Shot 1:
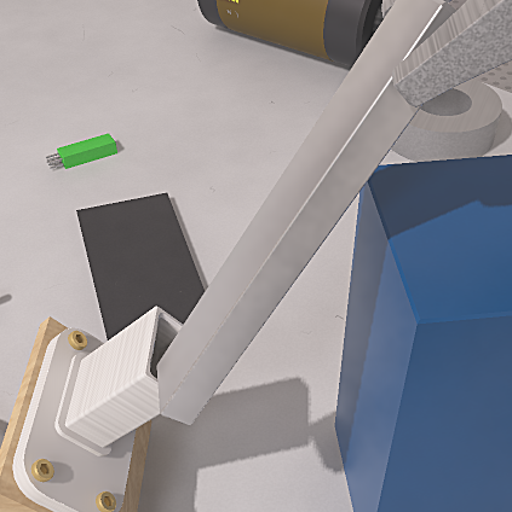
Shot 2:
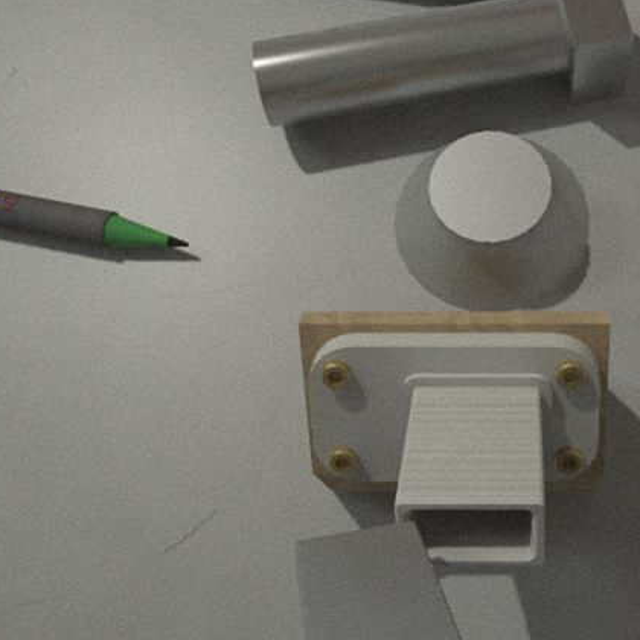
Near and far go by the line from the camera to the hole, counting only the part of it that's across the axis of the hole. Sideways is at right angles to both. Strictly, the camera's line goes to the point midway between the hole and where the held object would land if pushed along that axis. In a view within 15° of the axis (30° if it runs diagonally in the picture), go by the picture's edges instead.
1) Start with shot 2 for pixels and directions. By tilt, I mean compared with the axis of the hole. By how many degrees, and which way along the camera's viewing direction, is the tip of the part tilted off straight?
16° away from the camera

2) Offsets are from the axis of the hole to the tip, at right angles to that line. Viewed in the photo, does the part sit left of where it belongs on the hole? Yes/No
Yes

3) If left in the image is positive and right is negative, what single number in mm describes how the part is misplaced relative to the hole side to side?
+16.9 mm

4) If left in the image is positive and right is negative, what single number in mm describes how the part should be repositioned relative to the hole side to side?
-16.9 mm

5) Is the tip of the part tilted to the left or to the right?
The tip is tilted to the left.

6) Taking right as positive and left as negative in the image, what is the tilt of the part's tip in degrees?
-14°
